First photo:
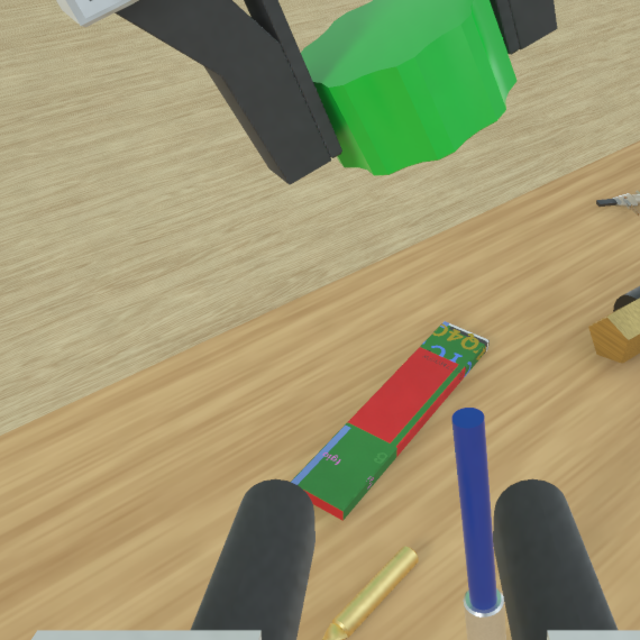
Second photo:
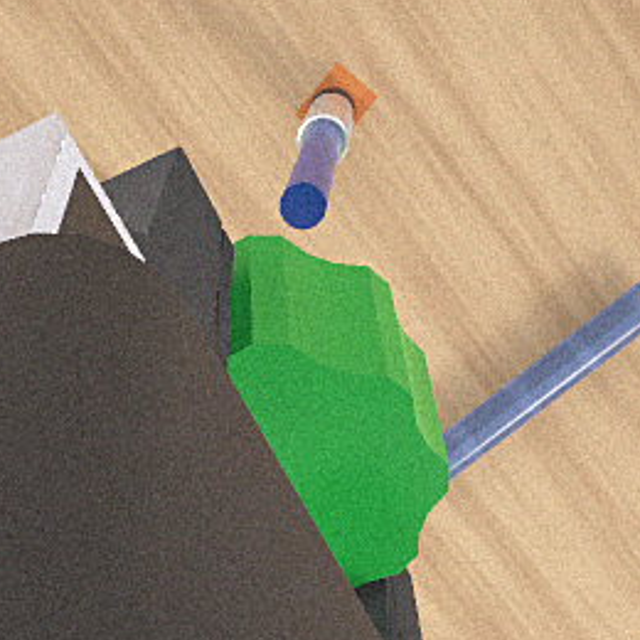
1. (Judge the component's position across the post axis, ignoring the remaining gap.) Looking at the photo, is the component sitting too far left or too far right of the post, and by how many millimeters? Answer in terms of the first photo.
Too far left, 3 mm
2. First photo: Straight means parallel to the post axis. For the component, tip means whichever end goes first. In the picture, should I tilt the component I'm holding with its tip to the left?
Yes
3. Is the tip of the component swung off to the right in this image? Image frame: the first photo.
Yes.
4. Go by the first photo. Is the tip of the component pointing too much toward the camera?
No
